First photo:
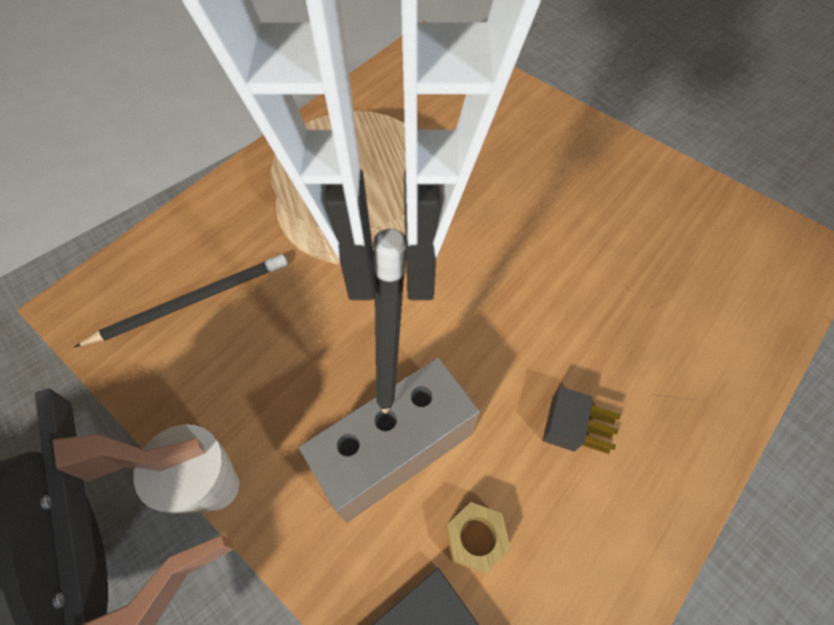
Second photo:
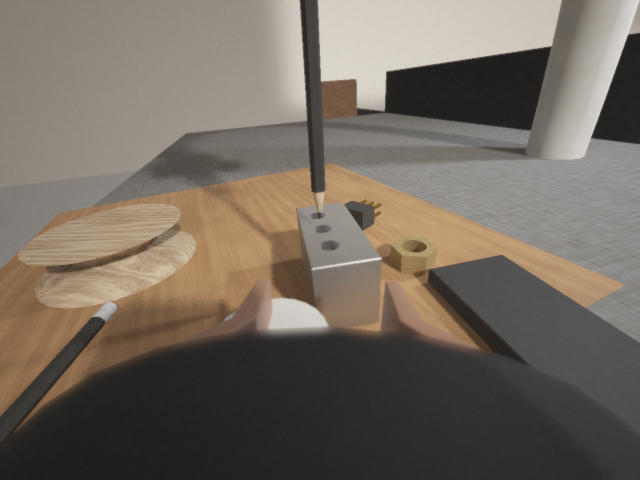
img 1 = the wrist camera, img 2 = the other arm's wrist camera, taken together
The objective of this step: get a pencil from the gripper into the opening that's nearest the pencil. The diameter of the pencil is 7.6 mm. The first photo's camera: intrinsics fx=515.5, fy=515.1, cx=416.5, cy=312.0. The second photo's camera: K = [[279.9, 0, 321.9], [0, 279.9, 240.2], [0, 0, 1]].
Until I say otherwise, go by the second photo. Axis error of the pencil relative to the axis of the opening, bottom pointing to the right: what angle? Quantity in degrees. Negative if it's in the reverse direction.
-2

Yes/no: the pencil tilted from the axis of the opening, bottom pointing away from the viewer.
no

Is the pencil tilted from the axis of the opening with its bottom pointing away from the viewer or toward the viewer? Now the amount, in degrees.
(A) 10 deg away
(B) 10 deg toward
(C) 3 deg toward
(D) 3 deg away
C
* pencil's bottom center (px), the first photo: [385, 413]
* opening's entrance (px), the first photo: [385, 420]
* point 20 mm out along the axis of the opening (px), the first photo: [383, 405]
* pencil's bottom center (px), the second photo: [319, 218]
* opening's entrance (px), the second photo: [322, 228]
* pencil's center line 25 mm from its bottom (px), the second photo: [317, 173]
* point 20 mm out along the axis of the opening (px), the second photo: [320, 195]
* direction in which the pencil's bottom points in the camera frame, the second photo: [0.04, 0.90, 0.43]
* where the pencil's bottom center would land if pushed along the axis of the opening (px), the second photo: [320, 228]
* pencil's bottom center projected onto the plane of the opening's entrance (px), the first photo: [385, 417]

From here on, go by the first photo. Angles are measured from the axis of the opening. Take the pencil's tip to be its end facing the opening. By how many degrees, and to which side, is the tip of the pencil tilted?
4° to the left
